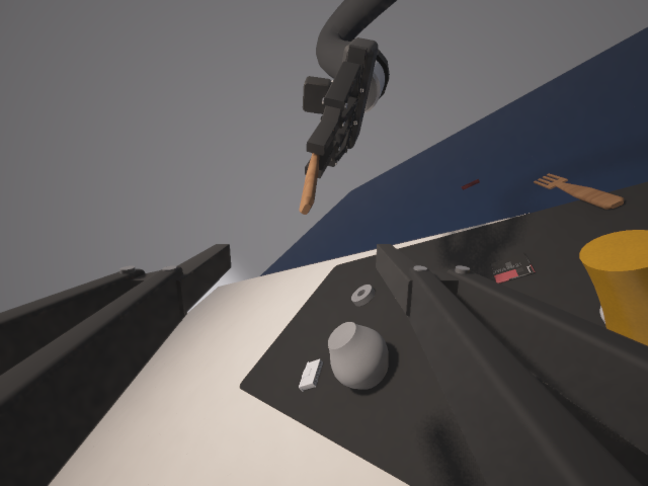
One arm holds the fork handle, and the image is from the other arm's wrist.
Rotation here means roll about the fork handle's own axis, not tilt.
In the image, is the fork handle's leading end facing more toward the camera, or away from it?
Toward
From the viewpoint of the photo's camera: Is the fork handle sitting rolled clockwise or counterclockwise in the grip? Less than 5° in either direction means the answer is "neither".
Clockwise
